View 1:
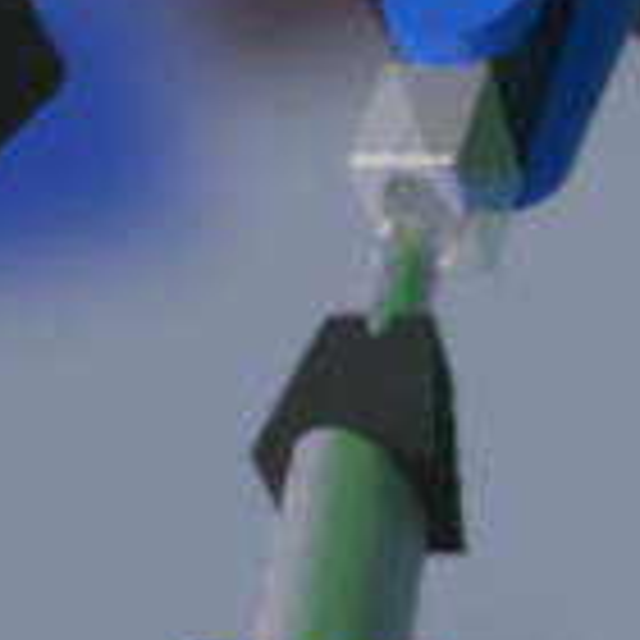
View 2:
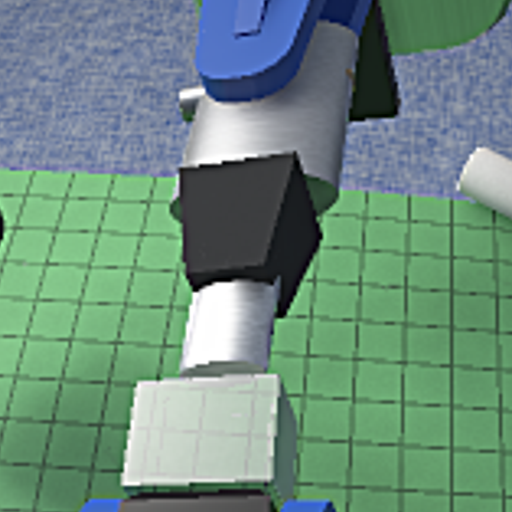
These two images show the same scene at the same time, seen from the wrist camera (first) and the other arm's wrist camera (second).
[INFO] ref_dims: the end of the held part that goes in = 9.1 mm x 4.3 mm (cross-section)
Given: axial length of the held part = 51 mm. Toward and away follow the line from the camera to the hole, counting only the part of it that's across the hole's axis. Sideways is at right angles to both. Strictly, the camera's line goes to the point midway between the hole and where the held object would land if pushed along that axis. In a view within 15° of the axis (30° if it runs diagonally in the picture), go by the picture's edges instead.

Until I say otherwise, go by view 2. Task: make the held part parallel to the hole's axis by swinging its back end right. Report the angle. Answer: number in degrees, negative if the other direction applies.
-2

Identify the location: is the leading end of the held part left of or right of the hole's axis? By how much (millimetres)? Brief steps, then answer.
Tip at (222, 374), hole at (219, 400)
Gap along the axis ≈ 2.8 mm
Pushed straight in, it lands at (219, 400)
Its miss has a component of 0.1 px left
Scale that way ≈ 10.6 px/mm
Offset = 0.1 / 10.6 = 0.0 mm
Answer: 0.0 mm

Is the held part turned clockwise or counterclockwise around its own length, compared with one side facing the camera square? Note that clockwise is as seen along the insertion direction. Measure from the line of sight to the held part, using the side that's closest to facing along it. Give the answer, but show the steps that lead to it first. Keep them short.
Across its tip, its midline runs from (181, 378) to (264, 370)
Square to the camera, that would run from (178, 367) to (265, 381)
So it's rolled about 24° clockwise
Answer: clockwise

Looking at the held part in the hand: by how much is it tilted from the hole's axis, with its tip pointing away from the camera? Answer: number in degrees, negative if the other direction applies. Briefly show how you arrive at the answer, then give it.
Tip at (222, 374)
30 mm back along its center line: (260, 160)
If it were straight, that would be at (254, 142)
The difference has a component of 16.1 px away from the camera
At about 6.16 px/mm, that's 16.1 / 6.16 = 2.6 mm
Its back end leans asin(2.6 / 30) = 5° that way, so its tip points toward the camera
Answer: -5

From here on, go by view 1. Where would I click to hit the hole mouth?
(422, 220)

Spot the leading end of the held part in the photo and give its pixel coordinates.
(412, 247)

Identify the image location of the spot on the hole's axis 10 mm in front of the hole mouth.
(388, 321)

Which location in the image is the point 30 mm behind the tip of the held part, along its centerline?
(345, 596)

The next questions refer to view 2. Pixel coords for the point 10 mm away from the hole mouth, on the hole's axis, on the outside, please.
(230, 311)

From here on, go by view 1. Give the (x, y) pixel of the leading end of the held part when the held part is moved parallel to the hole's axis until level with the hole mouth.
(421, 220)
